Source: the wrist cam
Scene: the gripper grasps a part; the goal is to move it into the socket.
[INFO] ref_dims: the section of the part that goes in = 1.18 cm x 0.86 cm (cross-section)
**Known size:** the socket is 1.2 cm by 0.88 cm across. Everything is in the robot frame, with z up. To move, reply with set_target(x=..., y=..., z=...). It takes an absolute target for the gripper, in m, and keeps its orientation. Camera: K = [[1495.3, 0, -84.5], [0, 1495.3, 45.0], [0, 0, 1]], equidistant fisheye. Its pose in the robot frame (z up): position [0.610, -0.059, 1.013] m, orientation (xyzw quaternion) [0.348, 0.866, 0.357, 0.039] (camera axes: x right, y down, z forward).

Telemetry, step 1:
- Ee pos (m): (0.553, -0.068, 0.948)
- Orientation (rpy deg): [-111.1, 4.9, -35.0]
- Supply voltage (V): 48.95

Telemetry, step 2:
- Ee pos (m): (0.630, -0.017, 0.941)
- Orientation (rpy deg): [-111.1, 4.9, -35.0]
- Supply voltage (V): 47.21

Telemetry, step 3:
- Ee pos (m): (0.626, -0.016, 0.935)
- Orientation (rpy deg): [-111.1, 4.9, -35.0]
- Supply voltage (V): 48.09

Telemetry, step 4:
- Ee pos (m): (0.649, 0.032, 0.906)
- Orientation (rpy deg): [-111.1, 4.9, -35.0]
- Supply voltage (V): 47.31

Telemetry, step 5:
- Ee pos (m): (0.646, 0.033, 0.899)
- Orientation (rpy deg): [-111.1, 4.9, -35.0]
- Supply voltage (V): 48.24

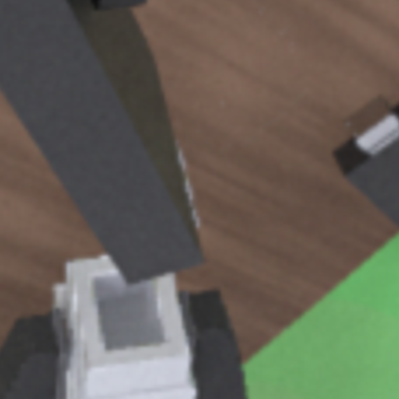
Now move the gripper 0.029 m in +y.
set_target(x=0.646, y=0.062, z=0.899)

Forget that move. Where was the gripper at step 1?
(0.553, -0.068, 0.948)

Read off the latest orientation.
[-111.1, 4.9, -35.0]
